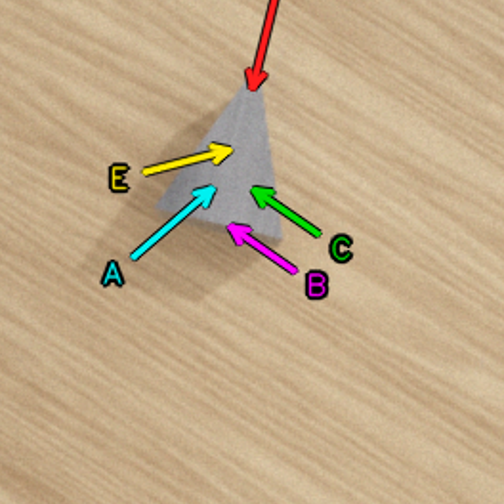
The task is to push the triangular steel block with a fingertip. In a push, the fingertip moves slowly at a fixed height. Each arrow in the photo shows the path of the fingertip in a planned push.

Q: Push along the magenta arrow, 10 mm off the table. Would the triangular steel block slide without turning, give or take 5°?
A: Yes
